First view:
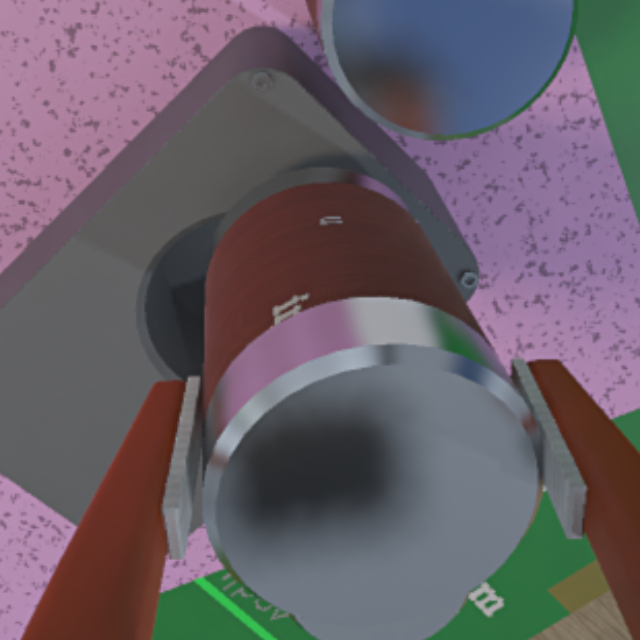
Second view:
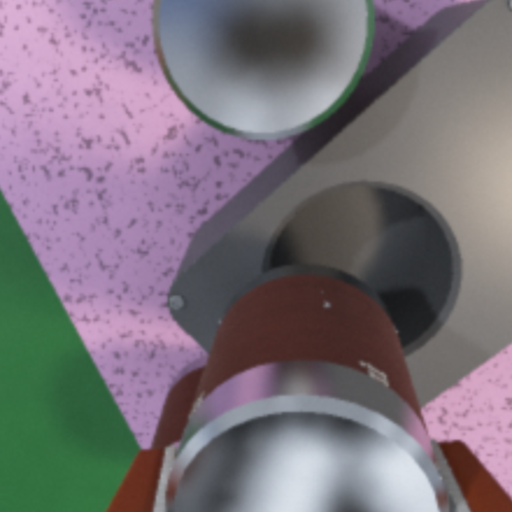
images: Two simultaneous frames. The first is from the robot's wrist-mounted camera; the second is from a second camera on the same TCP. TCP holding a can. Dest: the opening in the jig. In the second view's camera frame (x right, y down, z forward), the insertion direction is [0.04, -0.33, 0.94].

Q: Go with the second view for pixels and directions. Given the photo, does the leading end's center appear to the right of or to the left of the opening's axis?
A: Left
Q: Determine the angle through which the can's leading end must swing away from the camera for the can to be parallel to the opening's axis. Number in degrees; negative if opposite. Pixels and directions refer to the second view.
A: -1
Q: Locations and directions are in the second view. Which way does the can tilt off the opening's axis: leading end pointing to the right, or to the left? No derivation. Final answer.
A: Right
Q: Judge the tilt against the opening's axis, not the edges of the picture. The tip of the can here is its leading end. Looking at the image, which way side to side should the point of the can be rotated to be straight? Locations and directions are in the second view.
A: Left
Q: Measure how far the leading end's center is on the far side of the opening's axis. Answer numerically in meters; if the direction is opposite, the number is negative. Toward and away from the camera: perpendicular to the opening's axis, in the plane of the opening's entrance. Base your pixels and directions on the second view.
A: 0.0132
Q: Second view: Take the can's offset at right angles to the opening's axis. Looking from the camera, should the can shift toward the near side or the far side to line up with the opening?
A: Near side
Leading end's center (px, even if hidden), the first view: [316, 267]
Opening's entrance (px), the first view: [252, 316]
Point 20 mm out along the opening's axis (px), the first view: [251, 361]
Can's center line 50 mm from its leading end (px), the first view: [351, 399]
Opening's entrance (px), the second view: [360, 279]
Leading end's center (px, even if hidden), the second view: [305, 345]
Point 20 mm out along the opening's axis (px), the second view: [370, 305]
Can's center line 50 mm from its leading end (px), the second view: [304, 446]
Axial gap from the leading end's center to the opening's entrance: 0.0089 m
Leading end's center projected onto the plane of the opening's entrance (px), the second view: [304, 332]
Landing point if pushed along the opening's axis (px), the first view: [313, 250]
